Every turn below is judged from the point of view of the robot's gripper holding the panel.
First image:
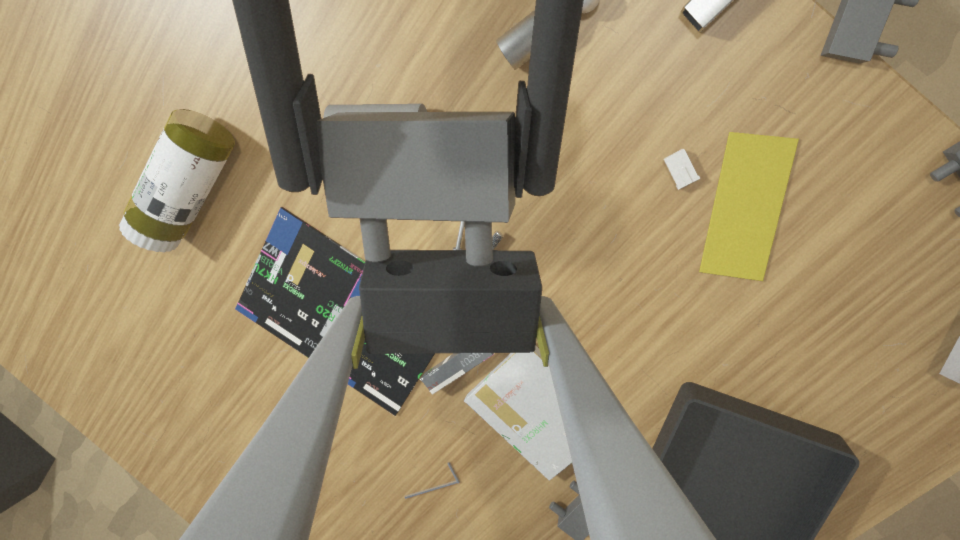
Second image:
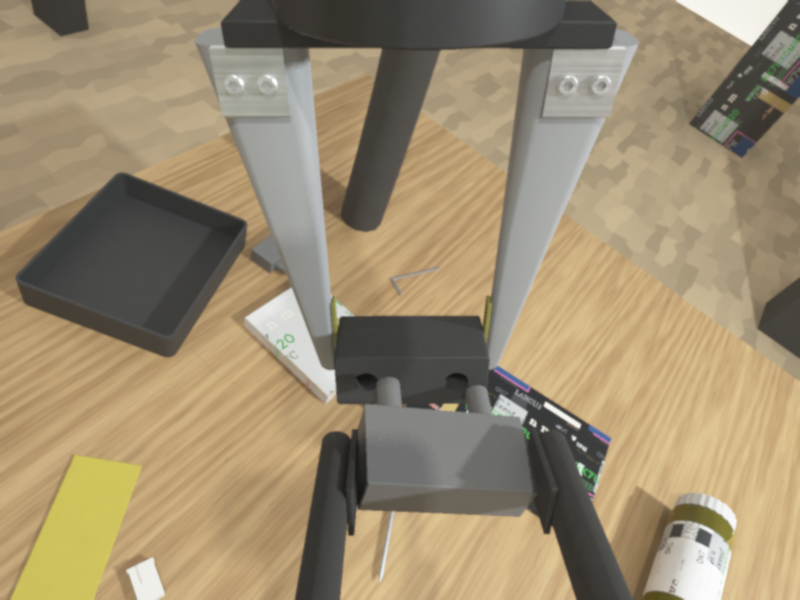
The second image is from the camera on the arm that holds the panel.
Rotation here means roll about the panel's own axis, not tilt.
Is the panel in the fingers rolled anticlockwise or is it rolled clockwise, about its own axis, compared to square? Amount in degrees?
13.0 degrees clockwise
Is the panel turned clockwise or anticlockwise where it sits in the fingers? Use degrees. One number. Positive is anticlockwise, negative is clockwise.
-13.0
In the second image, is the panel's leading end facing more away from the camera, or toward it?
away
